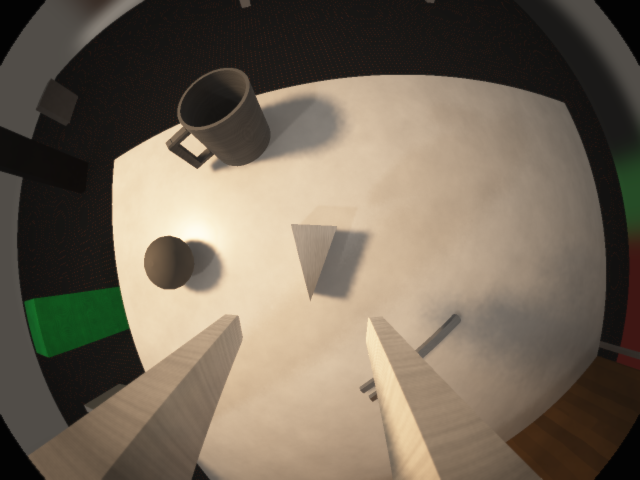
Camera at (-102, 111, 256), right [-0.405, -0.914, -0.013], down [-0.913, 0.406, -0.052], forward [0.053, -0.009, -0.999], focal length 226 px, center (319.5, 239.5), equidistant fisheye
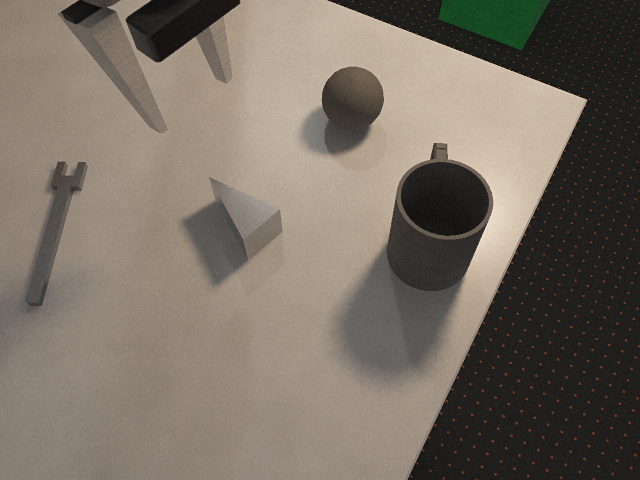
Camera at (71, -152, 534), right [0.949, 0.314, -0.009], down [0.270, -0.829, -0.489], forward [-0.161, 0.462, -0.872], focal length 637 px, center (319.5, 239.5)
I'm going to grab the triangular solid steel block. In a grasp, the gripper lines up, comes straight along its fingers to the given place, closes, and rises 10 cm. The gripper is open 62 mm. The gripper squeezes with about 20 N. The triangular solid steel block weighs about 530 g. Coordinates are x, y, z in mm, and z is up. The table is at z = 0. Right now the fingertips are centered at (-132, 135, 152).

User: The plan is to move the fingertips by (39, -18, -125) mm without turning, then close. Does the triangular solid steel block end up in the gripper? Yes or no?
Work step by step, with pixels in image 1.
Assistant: Open fingertips: (284, 246) and (344, 246)
Their height above the table: 27 mm
Way in: clear.
The fingers overlap it by 16 mm from their tips.
Width at the pads: 36 mm
Once gripped, the pads press on it about 15° from head-on.
Weight: about 530 g
Center of mass: (313, 250)
The pads can hold that.
Answer: Yes
